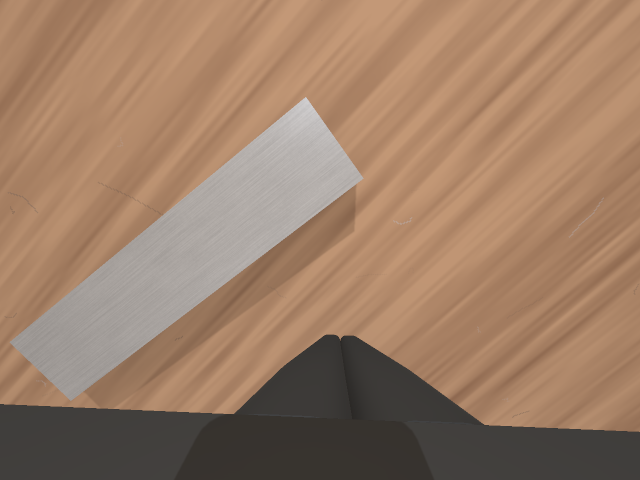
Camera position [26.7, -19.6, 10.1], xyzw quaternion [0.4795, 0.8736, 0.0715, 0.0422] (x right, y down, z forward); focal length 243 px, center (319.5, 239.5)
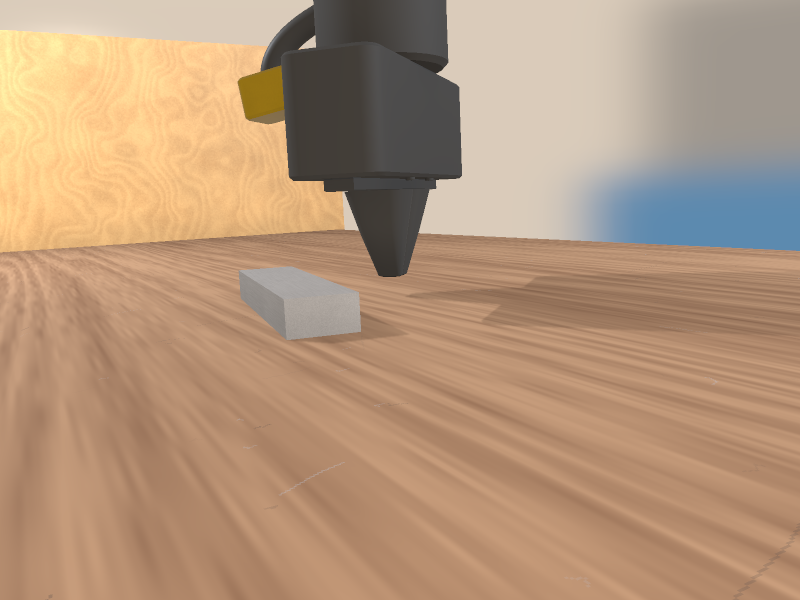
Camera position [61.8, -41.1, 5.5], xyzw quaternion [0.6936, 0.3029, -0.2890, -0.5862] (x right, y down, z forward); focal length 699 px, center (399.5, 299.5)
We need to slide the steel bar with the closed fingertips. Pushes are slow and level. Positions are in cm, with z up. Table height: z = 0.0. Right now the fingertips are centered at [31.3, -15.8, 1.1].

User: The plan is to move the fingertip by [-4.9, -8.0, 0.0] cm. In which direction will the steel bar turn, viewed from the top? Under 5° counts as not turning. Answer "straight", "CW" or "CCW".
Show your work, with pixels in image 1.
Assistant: The push goes from [339, 349] to [222, 126].
In image 1, it goes mostly up.
The center of mass is at [188, 259]. Projected to the push's height, it's at [184, 261].
The push's line passes right of the center of mass.
Pushing up, right of the center of mass, turns it counterclockwise.
Answer: CCW

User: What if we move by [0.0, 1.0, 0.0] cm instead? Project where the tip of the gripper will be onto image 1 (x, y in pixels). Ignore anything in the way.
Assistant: [360, 361]

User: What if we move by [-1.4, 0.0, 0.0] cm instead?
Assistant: [358, 323]
